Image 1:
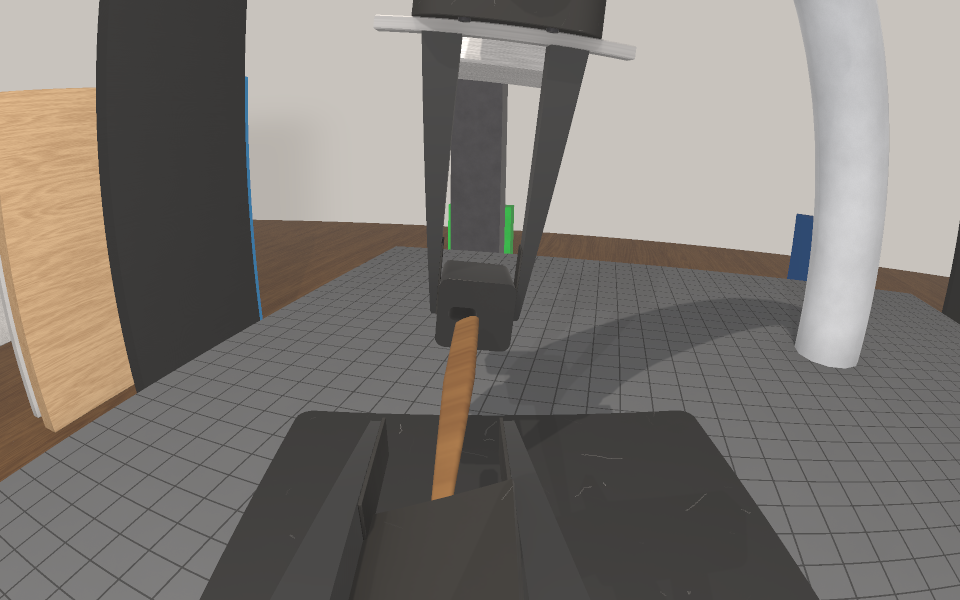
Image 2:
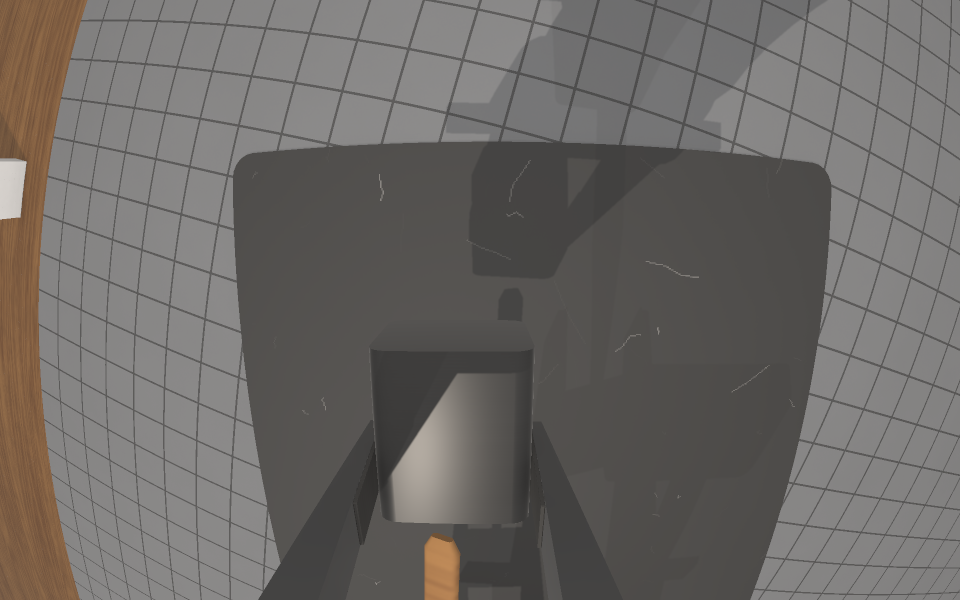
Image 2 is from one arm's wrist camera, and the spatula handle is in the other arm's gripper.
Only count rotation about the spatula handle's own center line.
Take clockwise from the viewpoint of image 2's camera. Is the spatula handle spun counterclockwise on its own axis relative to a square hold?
No
